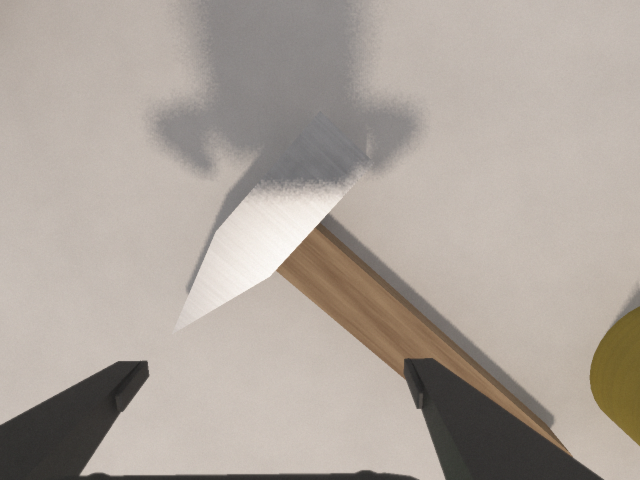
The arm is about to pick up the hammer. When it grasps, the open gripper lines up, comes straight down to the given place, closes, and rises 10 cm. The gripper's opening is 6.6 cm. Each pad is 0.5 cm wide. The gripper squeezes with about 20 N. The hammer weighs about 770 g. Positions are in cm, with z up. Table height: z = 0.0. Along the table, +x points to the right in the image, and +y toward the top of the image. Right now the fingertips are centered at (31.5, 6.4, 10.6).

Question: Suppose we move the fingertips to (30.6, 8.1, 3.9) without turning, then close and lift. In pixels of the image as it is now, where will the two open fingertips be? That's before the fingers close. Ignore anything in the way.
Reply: (190, 243) and (348, 242)

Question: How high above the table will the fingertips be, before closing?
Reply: 3.9 cm

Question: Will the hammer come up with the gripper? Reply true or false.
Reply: false
